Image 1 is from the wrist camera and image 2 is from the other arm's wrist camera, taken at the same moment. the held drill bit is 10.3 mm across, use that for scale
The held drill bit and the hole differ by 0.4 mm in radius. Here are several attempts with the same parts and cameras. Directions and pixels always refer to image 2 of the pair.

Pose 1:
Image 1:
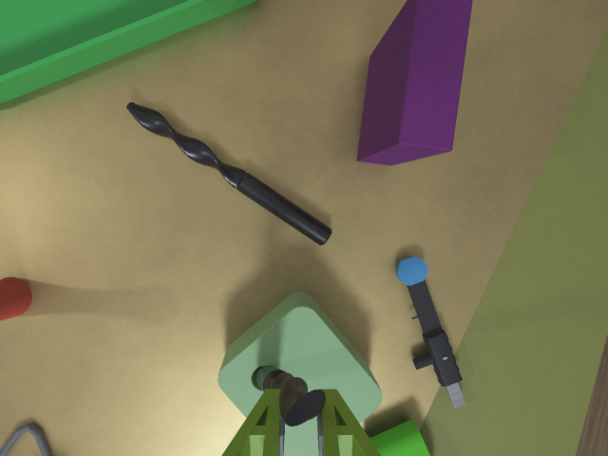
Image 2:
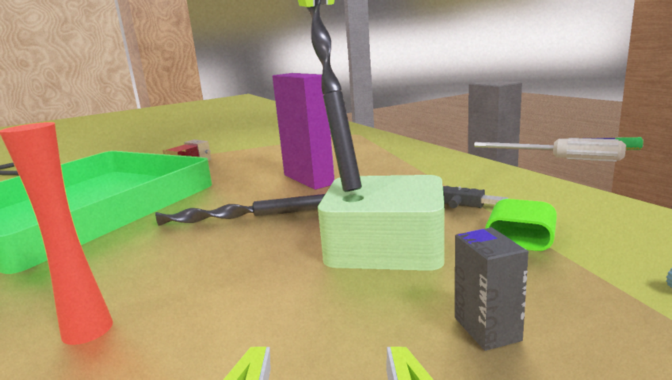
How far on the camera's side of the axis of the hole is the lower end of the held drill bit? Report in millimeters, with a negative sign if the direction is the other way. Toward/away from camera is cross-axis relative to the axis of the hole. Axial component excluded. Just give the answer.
-2.5

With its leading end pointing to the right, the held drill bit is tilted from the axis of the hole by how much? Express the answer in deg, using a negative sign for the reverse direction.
8

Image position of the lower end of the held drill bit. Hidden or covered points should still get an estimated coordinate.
[352, 190]

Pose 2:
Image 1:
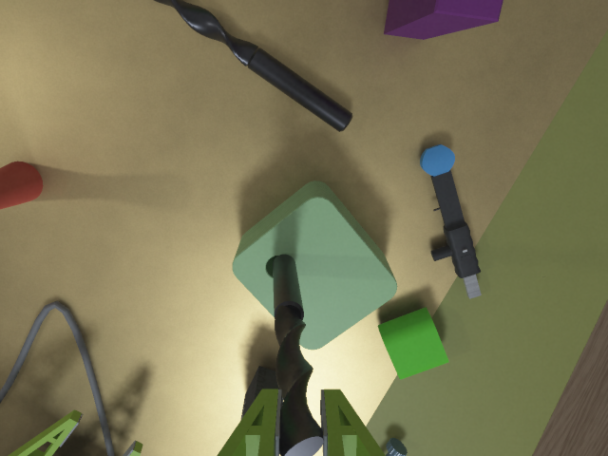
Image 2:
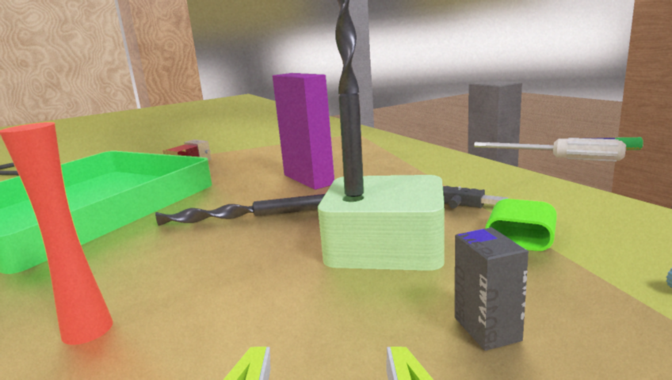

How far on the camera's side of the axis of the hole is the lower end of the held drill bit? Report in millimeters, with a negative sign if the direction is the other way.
-3.1

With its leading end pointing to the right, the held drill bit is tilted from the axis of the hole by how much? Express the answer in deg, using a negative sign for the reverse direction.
-1

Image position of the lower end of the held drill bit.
[354, 194]

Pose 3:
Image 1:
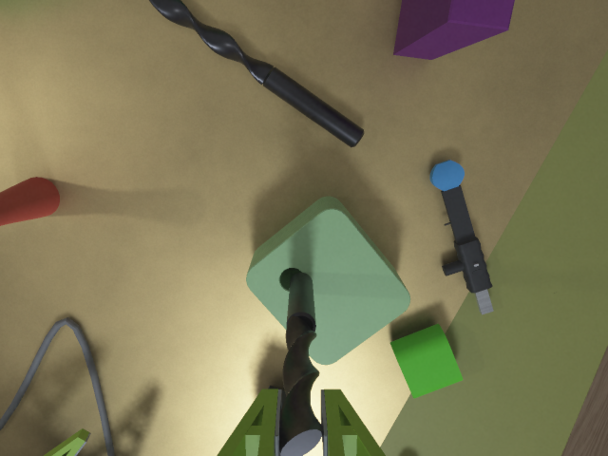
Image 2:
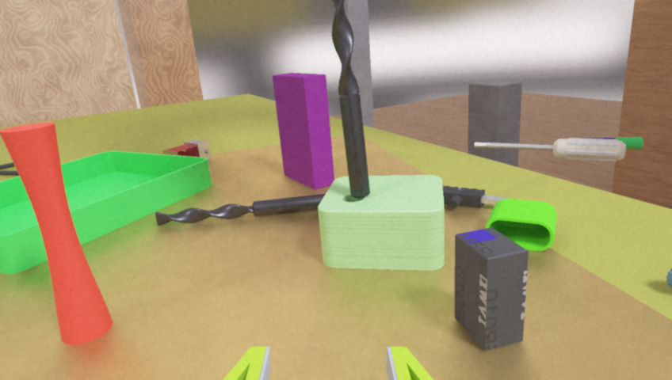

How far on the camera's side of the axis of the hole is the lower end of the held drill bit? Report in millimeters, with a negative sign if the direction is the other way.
-1.7

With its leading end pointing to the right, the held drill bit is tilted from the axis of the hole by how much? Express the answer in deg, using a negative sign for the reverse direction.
3

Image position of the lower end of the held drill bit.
[360, 195]
